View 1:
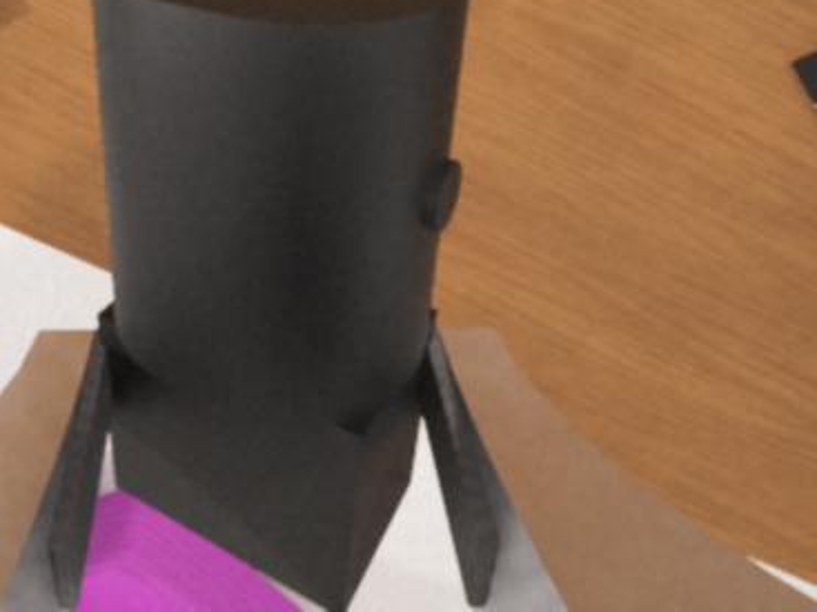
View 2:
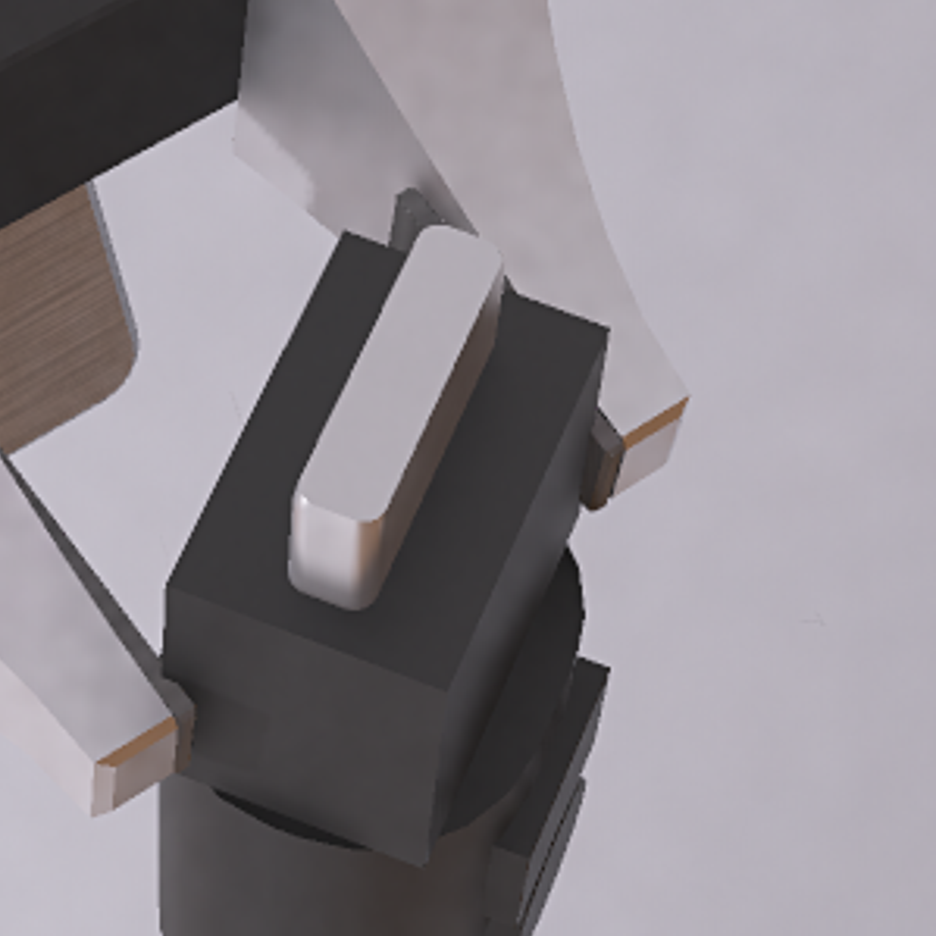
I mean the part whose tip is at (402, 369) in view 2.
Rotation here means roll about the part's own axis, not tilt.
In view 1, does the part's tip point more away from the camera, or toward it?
Away
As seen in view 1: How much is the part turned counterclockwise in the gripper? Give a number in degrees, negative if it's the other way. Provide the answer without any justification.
-32
